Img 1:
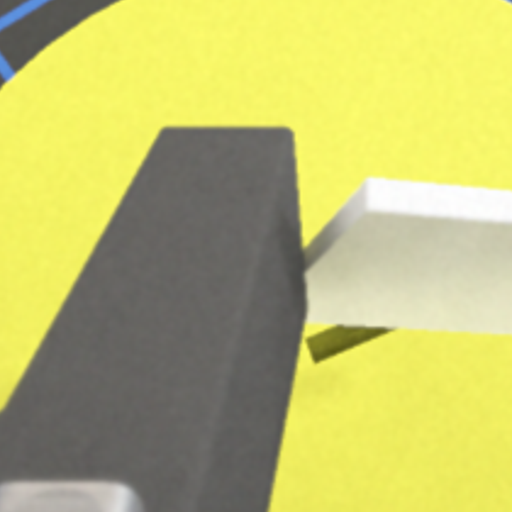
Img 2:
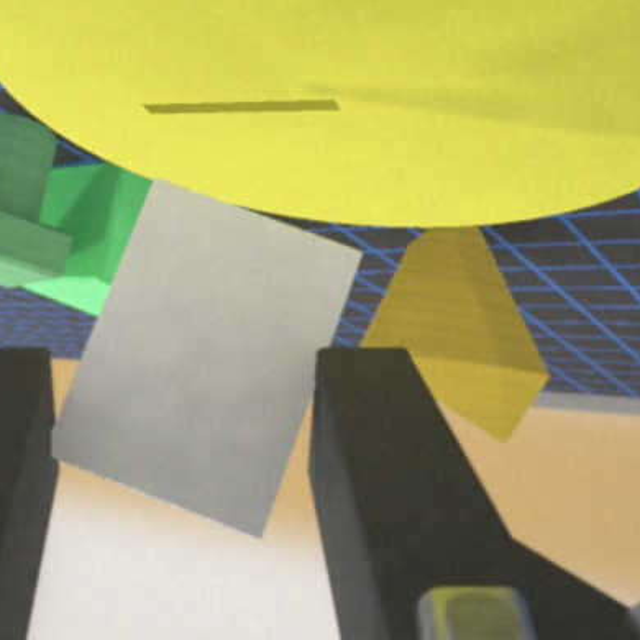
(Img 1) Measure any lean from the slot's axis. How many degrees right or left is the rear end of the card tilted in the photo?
11° right.
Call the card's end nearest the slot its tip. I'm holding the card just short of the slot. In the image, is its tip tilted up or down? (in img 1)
Down
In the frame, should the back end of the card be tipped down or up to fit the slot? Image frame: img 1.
down
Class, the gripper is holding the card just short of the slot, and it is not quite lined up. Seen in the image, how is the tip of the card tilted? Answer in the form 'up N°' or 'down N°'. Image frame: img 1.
down 4°
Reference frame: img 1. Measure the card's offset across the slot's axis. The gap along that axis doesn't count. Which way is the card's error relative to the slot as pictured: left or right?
Left
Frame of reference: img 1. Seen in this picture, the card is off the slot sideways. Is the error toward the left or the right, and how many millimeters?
Toward the left, 4 mm
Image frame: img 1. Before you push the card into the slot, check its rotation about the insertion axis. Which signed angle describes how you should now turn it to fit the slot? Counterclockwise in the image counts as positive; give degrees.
+24°
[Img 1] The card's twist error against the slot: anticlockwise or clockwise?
The twist error is clockwise.
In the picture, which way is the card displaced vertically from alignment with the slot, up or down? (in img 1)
Down
